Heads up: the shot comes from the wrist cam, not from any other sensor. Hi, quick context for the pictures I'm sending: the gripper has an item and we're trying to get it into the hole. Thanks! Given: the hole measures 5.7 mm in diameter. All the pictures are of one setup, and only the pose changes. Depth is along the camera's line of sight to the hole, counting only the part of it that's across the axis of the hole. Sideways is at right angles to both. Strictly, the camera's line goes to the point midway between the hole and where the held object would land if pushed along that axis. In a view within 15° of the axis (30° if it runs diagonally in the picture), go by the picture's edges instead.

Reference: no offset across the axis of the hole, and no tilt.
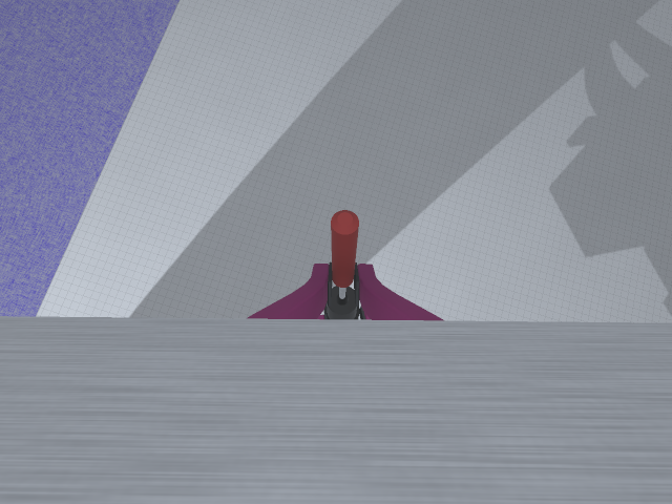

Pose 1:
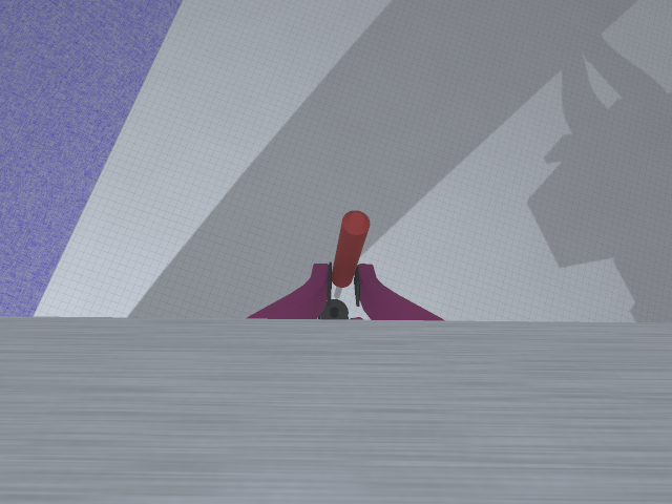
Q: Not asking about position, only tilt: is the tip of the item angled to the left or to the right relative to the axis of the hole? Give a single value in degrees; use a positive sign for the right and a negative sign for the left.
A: -3
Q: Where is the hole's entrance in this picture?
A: (334, 312)

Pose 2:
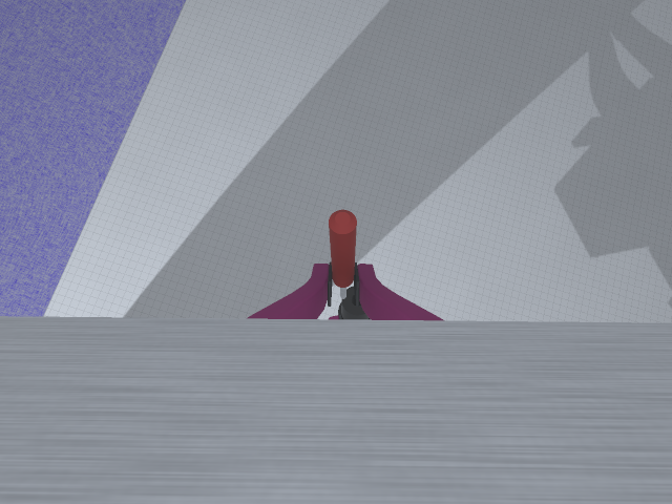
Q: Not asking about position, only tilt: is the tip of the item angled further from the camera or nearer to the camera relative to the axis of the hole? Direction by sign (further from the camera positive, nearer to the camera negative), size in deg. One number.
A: 0
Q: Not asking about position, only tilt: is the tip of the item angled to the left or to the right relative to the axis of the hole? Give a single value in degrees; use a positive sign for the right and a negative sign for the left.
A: 1
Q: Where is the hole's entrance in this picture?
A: (357, 299)

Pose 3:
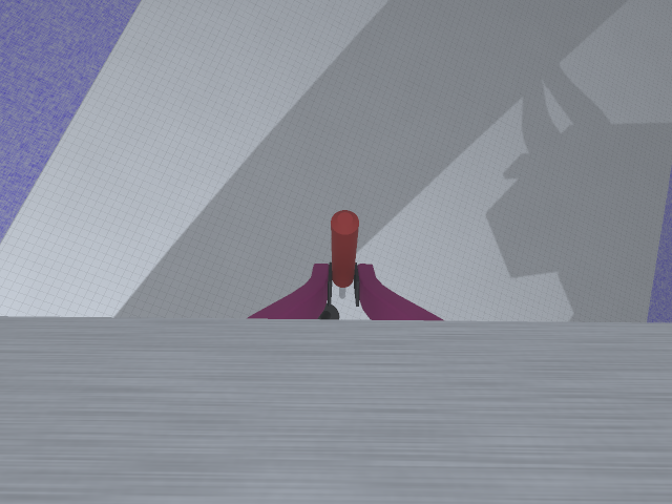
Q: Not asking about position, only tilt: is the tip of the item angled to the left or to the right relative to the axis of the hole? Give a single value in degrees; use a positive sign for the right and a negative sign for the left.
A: 9
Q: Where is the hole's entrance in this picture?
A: (325, 316)
